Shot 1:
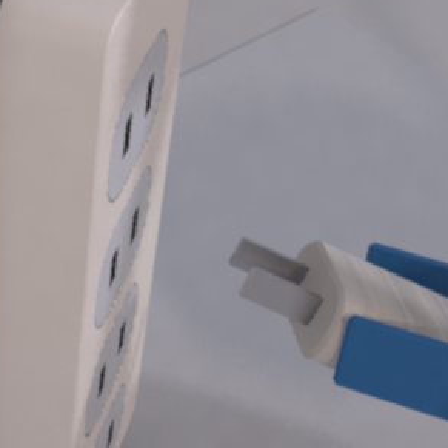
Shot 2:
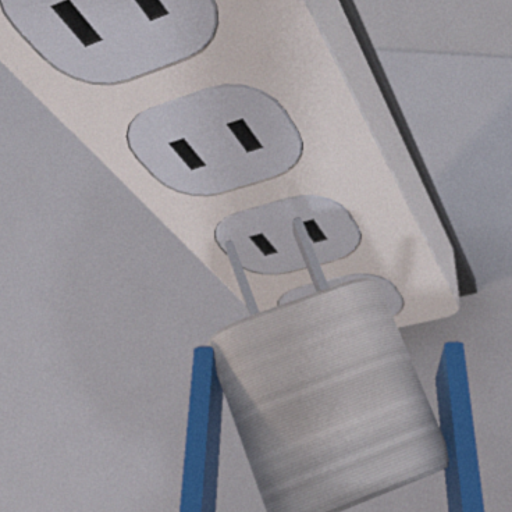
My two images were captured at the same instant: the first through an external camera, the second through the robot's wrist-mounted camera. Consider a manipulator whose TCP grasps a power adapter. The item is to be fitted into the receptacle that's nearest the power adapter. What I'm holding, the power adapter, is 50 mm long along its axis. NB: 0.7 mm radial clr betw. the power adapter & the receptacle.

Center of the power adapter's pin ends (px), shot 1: (240,264)
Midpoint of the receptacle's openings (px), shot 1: (124,246)
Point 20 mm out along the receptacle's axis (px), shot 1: (224,277)
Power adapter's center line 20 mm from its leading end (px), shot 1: (329,304)
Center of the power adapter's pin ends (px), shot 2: (262,234)
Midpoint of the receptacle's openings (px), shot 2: (216,145)
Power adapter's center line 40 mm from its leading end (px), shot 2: (344,444)
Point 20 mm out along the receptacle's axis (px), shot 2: (209,228)
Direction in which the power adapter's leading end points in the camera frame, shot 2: [-0.37, -0.91, 0.21]
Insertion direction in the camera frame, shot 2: [-0.03, -0.86, 0.50]
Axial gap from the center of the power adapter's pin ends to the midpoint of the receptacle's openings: 21.3 mm
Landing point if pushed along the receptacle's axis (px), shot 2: (265,146)
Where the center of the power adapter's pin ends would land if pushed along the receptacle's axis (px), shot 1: (136,233)

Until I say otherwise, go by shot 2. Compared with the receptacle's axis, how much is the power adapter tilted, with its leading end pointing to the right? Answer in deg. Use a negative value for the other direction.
-22

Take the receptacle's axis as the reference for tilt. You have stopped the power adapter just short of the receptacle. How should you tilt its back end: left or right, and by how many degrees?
Left, 22°

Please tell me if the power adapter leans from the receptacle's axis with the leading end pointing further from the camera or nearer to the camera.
Nearer

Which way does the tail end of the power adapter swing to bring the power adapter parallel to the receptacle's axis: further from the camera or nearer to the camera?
Nearer

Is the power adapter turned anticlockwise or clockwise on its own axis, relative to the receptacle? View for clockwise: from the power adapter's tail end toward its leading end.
Clockwise

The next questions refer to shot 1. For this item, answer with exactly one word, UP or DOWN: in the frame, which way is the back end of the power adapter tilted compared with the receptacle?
DOWN

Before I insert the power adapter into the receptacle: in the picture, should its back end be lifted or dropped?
Lifted
